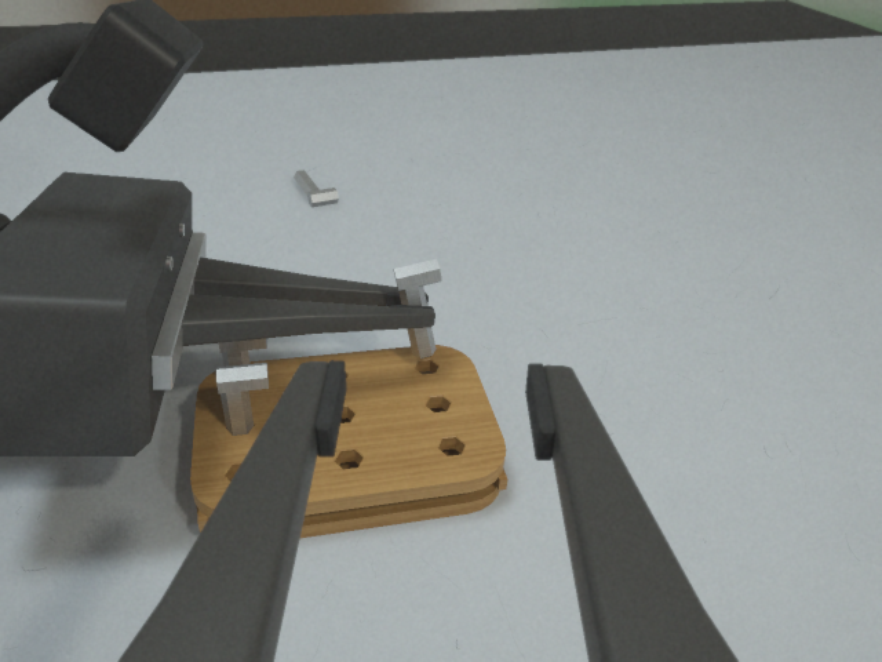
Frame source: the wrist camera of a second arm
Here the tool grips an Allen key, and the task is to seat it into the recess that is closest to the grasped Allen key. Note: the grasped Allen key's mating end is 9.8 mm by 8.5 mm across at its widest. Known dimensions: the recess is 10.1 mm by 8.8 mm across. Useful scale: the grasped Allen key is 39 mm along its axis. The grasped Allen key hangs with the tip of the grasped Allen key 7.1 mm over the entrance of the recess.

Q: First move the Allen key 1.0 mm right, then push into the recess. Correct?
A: No. Swing the Allen key's top 13° right and 8° closer to the camera, pivoting on its leading end. Then make that move, and guide it straight in.
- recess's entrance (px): (426, 366)
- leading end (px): (424, 353)
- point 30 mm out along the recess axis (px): (429, 306)
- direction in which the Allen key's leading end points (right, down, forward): [0.17, 0.86, 0.48]
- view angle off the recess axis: 51°
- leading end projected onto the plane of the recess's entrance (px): (424, 366)
